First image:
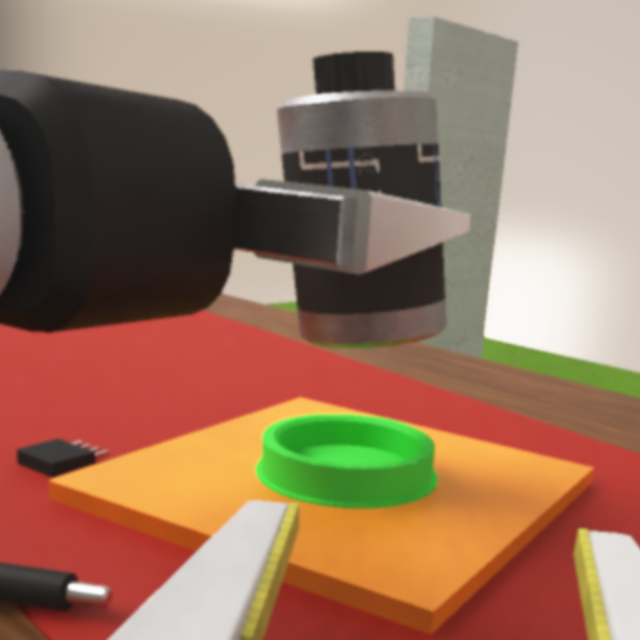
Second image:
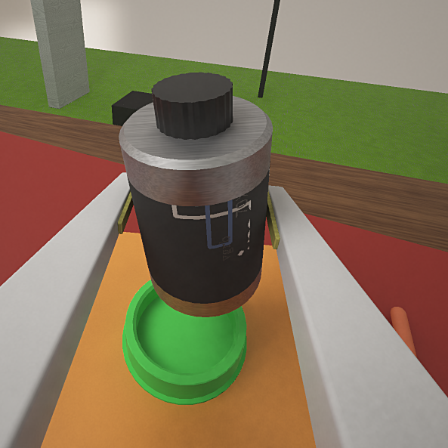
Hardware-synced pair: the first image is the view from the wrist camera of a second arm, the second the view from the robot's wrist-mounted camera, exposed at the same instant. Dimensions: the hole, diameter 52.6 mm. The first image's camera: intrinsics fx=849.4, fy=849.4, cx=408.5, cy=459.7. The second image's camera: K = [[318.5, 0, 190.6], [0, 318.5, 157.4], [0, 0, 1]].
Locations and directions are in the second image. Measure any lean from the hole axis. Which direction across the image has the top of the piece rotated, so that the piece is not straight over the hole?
Left
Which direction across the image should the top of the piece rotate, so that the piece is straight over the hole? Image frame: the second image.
Right
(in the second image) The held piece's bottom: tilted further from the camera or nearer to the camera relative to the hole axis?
further
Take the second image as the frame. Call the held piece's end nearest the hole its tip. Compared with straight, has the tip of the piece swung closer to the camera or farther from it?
farther
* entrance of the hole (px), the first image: (349, 437)
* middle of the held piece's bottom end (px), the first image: (373, 334)
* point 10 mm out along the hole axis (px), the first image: (351, 411)
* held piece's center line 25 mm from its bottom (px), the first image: (368, 260)
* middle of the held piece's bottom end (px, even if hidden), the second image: (205, 266)
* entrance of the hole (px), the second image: (186, 317)
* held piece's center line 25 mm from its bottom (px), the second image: (202, 228)
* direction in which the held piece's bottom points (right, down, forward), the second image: [0.07, 0.83, 0.55]
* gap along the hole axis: 39.5 mm
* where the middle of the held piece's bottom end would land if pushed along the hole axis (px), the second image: (199, 318)
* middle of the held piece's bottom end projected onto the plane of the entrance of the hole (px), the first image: (366, 441)
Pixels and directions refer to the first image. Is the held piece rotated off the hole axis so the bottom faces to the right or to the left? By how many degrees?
right, 8°
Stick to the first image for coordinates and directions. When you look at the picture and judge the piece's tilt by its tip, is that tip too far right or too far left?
The tip is too far right.
